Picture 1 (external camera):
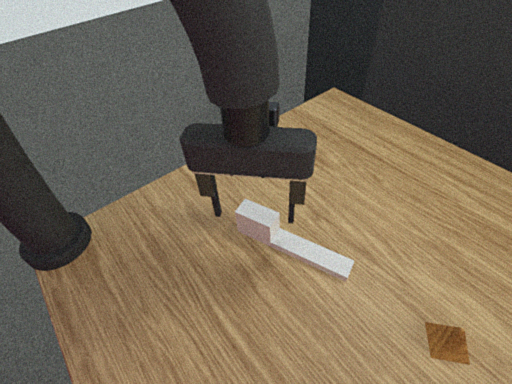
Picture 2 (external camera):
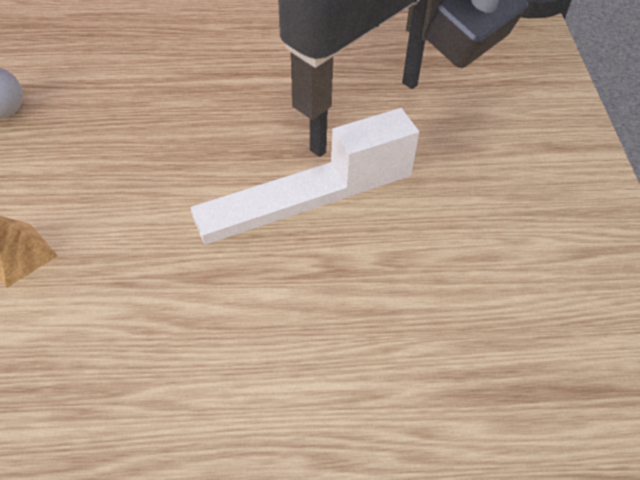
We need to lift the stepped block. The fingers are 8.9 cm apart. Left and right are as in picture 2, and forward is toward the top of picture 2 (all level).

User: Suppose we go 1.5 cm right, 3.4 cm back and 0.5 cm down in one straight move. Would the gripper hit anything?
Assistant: No.
